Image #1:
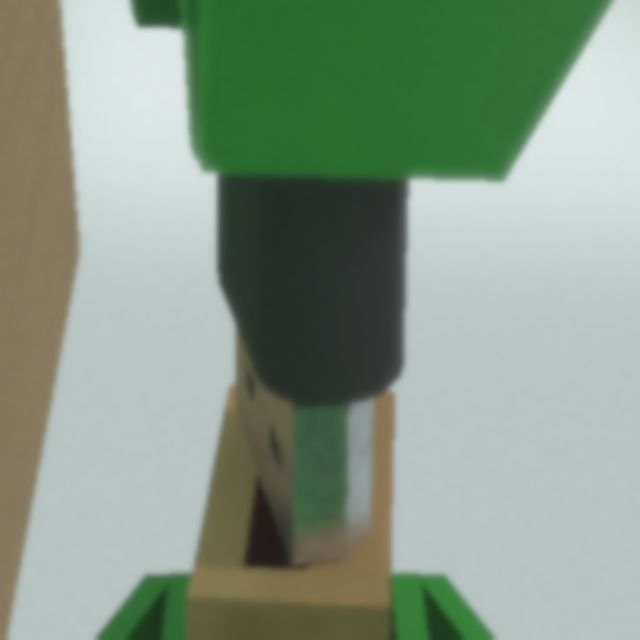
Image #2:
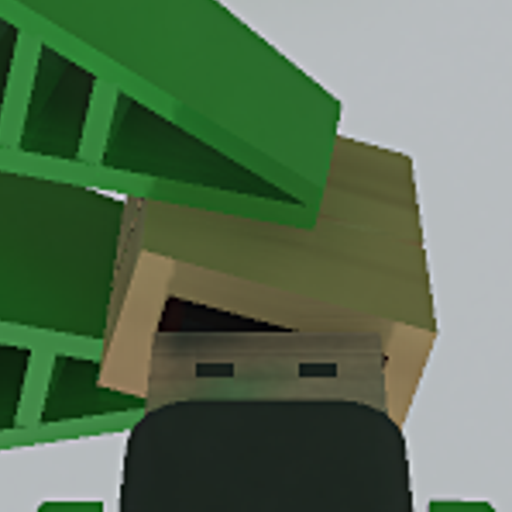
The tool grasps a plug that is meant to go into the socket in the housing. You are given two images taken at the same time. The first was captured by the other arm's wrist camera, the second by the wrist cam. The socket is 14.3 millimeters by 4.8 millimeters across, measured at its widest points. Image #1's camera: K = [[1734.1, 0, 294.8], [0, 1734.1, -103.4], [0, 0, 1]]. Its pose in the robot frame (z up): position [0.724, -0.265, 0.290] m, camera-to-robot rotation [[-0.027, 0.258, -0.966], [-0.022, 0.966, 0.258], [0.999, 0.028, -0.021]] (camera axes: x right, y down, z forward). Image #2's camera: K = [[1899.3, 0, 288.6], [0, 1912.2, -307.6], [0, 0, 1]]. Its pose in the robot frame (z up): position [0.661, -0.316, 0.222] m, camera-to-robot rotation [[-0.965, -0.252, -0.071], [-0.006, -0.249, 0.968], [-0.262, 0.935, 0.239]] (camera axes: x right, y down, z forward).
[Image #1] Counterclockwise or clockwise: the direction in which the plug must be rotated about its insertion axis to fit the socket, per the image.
clockwise

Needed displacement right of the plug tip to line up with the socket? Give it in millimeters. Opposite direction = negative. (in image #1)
-0.1

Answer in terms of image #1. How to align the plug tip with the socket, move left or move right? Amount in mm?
Left, 0.1 mm
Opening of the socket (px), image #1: [301, 484]
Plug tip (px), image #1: [303, 481]
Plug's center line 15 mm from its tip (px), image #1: [306, 220]
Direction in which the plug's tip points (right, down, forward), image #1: [-0.01, 0.97, 0.26]
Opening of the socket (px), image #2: [267, 359]
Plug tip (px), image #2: [266, 362]
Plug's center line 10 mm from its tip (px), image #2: [266, 464]
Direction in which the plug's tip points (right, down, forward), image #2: [-0.01, -0.24, 0.97]
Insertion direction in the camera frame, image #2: [-0.01, -0.24, 0.97]
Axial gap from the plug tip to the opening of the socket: 0.2 mm
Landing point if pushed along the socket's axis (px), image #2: [266, 360]
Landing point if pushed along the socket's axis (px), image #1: [303, 484]
